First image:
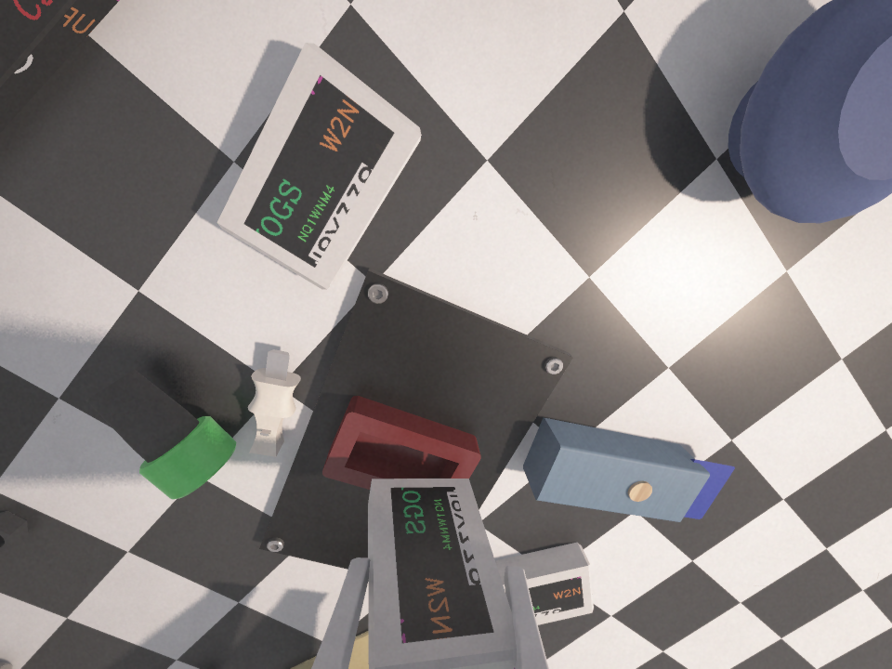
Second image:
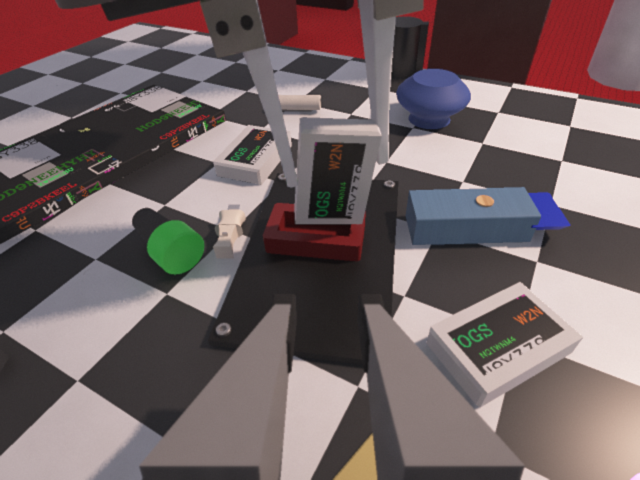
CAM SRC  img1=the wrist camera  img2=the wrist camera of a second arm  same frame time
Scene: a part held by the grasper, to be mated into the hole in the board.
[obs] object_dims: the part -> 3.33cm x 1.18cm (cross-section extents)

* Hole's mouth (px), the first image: [402, 465]
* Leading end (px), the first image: [418, 488]
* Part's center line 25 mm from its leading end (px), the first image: [429, 557]
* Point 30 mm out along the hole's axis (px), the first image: [400, 538]
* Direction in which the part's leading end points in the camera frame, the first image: [-0.19, -0.42, 0.89]
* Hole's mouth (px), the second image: [315, 223]
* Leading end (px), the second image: [327, 217]
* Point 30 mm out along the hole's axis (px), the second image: [312, 175]
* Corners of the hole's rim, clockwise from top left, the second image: [284, 210], [352, 216], [349, 236], [277, 230]
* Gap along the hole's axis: 6.4 mm
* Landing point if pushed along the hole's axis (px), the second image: [327, 227]
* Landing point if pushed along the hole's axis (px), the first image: [418, 475]

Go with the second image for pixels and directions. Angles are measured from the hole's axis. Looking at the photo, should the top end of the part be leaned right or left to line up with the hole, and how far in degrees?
Left, 7°

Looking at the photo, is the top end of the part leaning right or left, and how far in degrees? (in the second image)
Right, 7°

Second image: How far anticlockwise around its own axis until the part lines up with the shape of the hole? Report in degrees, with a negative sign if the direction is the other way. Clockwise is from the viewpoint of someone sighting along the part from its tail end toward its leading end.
-14

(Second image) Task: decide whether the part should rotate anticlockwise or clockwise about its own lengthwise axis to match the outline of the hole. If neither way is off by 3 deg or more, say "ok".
Clockwise

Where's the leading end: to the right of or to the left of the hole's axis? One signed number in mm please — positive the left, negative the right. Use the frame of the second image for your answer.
-6.4

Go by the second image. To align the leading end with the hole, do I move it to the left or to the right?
Left

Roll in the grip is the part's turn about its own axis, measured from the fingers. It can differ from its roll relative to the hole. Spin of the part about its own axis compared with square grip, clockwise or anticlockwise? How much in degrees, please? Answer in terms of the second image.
Clockwise, 9 deg

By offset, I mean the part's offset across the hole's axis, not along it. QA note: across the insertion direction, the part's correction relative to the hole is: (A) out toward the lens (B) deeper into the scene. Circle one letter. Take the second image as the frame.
B

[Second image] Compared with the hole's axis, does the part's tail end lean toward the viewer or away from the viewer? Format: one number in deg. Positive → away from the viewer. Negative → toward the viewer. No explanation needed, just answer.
-3

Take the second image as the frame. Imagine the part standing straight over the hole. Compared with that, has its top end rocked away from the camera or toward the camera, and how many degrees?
Toward the camera, 3 degrees.
